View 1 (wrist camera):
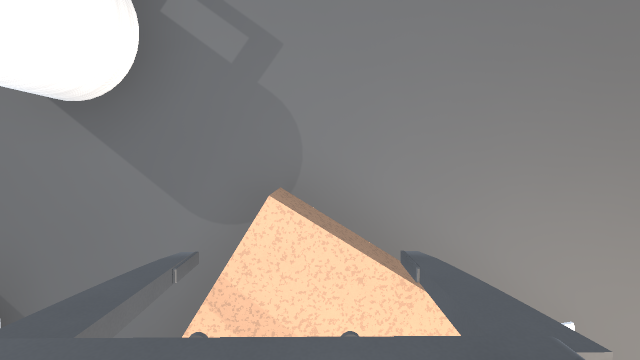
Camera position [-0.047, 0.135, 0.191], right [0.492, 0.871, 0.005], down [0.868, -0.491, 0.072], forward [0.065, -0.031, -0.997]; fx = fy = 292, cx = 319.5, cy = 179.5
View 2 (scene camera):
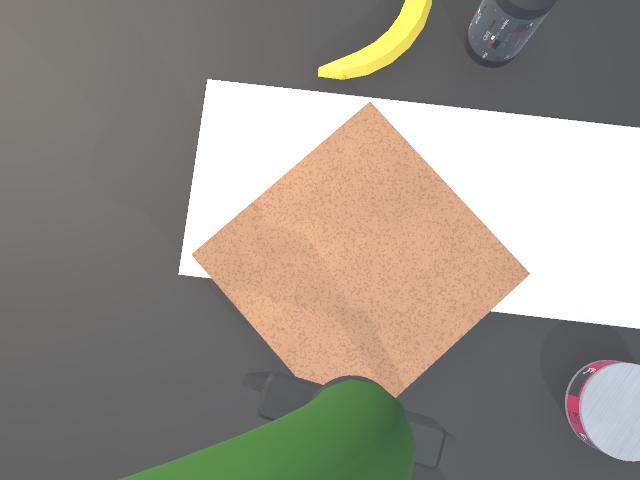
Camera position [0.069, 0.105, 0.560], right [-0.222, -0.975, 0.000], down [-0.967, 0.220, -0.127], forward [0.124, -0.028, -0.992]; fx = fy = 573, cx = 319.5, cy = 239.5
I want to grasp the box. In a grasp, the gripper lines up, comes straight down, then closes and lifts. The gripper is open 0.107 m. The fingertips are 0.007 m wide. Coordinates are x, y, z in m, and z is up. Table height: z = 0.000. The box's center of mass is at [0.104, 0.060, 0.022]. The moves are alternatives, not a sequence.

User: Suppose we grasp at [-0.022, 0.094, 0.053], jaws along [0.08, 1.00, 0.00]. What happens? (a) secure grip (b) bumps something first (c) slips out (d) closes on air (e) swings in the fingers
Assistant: d

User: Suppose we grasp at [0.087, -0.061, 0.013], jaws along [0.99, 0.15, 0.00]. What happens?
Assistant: It slips out as the fingers close.
